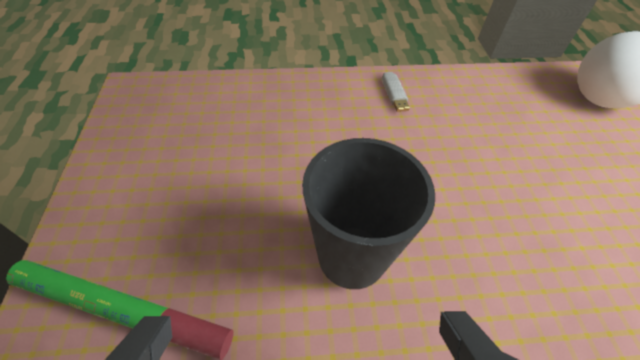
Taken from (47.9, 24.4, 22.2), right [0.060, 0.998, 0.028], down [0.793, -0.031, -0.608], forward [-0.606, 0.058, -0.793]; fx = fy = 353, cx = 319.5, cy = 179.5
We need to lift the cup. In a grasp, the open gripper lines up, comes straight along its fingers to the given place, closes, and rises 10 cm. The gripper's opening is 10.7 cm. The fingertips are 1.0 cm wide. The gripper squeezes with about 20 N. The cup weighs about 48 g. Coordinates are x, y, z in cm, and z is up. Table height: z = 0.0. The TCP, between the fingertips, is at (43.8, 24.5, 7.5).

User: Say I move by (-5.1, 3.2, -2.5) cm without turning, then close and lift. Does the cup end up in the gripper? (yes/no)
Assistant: yes

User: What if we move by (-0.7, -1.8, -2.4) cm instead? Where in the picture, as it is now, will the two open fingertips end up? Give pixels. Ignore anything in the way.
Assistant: (150, 326) and (383, 322)

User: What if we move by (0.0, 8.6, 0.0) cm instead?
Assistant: (386, 314) and (639, 310)

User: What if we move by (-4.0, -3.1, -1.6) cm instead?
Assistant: (134, 254) and (349, 252)

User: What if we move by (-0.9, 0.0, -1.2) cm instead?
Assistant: (184, 311) and (425, 308)
